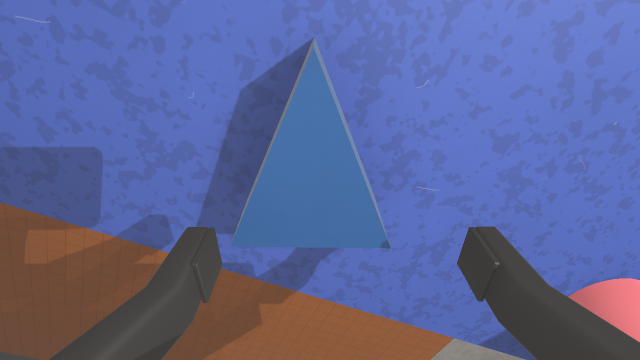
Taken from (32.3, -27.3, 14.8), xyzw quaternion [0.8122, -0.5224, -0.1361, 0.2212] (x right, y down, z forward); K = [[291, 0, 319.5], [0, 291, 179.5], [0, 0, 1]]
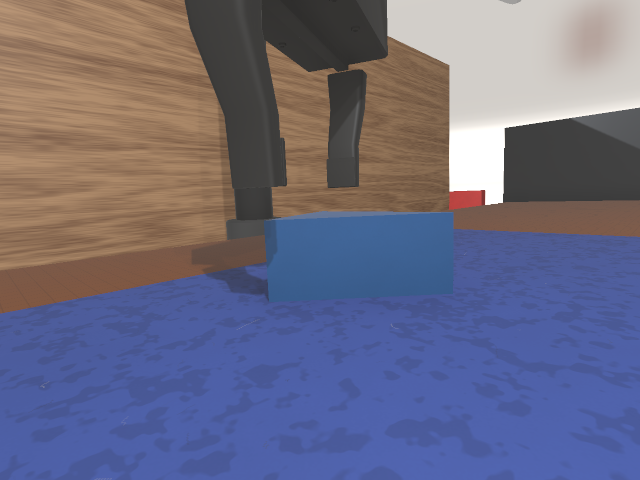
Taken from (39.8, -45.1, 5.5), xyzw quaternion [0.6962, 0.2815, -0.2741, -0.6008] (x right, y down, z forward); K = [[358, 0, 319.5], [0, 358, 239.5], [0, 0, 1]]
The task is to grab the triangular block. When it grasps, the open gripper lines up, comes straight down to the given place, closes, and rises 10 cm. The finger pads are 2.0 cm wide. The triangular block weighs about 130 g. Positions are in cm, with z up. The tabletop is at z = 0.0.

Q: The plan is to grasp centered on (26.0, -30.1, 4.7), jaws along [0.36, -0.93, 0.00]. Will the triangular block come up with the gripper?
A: No.
